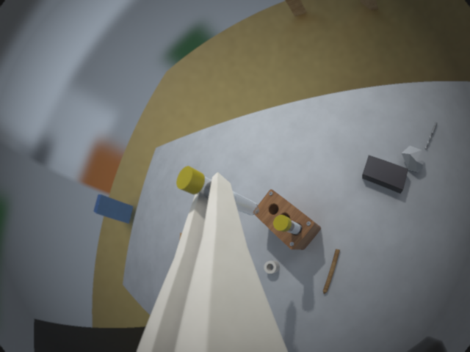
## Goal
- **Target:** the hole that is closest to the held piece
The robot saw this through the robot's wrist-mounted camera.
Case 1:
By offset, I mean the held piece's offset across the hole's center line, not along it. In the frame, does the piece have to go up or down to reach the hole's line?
It has to go up in the frame.

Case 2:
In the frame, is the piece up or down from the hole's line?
It's down from the line in the frame.

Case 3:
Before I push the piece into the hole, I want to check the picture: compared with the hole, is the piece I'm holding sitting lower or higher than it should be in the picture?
lower

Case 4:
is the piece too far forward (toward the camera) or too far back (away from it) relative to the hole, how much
too far back, 3.5 mm
